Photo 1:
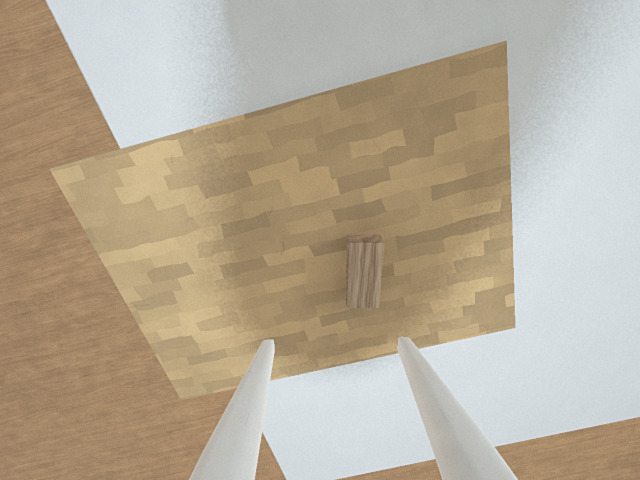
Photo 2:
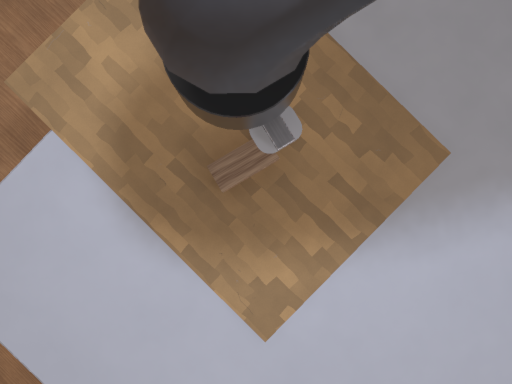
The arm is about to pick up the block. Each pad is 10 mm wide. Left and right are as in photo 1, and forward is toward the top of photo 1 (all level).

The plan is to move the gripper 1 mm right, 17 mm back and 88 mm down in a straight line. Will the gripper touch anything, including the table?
No
